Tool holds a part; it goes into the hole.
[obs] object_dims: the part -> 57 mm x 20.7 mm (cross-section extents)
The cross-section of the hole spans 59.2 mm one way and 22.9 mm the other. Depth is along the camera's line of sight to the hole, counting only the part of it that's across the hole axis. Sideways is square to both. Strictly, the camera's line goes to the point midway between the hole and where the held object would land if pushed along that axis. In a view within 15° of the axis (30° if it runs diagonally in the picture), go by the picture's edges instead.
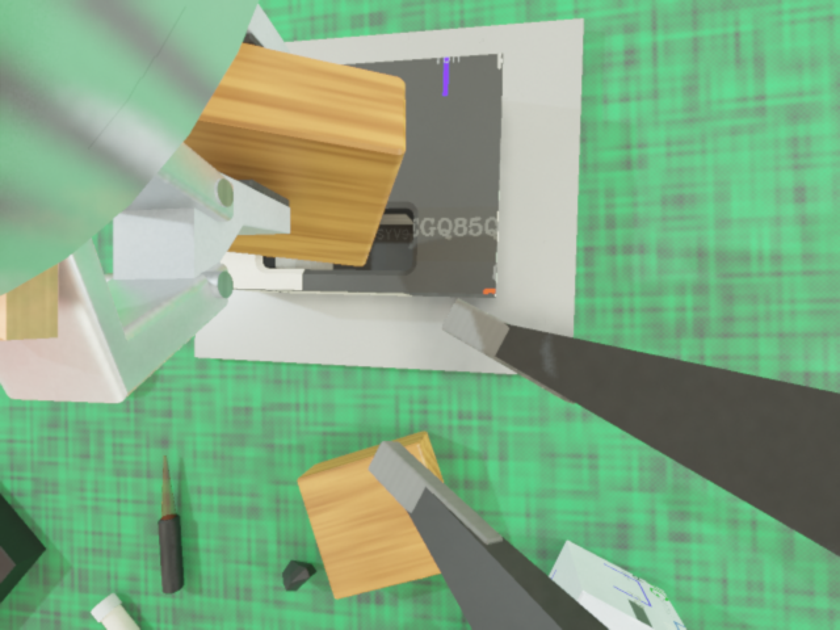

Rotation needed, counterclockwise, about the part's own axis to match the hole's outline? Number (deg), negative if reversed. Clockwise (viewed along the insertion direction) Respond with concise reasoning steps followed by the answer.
Across its leading end, its midline runs from (168, 214) to (363, 238)
Matched to the hole, that would run from (169, 211) to (363, 240)
So it's rolled about 2° counterclockwise
Final answer: -2

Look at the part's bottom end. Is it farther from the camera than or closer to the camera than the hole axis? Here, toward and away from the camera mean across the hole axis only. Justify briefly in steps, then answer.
Leading end at (271, 226), hole at (333, 238)
Gap along the axis ≈ 33.5 mm
Pushed straight in, it lands at (316, 244)
Its miss has a component of 14.0 px farther from the camera
Scale that way ≈ 2.54 px/mm
Offset = 14.0 / 2.54 = 5.5 mm
Final answer: farther

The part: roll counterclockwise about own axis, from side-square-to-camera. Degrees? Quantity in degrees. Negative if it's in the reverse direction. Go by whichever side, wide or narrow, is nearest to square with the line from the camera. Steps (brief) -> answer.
Across its leading end, its midline runs from (168, 214) to (363, 238)
Square to the camera, that would run from (167, 226) to (362, 226)
So it's rolled about 8° clockwise
Final answer: -8

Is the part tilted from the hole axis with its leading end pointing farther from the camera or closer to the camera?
farther

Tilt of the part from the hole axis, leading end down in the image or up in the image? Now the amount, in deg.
down, 28°
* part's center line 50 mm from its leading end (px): (263, 96)
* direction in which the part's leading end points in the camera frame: [-0.27, 0.34, 0.90]
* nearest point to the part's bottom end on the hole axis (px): (292, 219)
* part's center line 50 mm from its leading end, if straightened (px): (138, 174)
